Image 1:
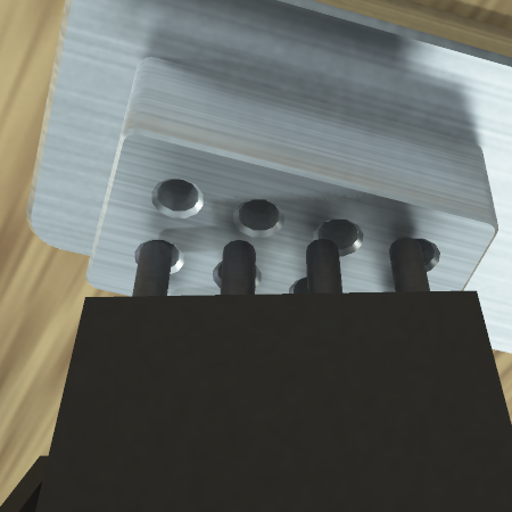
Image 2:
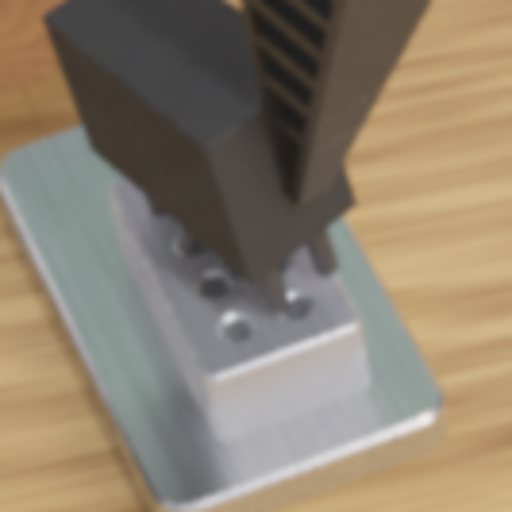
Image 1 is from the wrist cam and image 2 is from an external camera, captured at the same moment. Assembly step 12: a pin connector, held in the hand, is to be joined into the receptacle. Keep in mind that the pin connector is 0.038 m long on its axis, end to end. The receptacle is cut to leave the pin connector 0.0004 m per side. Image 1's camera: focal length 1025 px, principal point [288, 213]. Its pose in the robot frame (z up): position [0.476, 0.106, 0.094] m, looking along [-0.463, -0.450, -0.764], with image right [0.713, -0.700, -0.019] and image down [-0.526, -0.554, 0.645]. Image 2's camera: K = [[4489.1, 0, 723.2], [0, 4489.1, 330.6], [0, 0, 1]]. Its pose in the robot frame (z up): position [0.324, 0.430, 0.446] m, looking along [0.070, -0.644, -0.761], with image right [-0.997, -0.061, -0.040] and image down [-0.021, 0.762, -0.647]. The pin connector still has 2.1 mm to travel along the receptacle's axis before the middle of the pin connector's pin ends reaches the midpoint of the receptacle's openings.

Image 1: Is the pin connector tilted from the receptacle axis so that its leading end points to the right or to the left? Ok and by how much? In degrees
left, 2 degrees

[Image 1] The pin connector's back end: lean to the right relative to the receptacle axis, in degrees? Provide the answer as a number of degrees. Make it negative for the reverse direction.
2

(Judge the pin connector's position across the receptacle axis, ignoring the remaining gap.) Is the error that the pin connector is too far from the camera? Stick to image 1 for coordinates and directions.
Yes

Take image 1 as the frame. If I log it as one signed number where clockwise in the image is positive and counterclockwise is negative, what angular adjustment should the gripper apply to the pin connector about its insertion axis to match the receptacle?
18°

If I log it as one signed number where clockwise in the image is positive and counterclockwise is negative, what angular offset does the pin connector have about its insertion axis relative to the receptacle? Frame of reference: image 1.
-18°

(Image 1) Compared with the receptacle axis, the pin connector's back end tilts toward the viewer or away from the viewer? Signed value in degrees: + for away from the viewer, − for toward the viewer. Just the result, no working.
-5

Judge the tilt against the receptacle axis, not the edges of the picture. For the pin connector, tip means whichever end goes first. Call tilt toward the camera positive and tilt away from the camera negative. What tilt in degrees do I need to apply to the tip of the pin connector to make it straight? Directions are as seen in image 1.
+5°

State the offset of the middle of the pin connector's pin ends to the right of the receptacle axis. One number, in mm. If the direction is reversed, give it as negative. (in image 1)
0

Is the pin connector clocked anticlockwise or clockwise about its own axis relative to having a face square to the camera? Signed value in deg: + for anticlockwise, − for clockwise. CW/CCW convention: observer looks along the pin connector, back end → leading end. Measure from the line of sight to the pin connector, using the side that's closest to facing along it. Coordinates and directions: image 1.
0
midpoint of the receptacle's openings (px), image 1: [286, 257]
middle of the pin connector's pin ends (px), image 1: [281, 284]
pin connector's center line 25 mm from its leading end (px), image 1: [284, 485]
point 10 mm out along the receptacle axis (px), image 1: [284, 331]
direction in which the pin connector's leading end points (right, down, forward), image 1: [-0.01, -0.57, 0.82]
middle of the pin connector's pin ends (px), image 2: [243, 236]
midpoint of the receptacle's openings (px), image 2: [232, 253]
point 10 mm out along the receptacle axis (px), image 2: [222, 200]
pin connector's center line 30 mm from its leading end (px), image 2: [190, 81]
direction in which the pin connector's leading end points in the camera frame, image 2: [0.13, 0.61, 0.78]
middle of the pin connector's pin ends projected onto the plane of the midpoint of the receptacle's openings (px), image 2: [245, 247]
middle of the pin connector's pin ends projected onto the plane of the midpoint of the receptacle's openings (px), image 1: [281, 270]

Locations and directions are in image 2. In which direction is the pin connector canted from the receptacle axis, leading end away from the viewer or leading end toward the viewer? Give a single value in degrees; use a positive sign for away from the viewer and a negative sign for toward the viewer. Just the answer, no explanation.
1
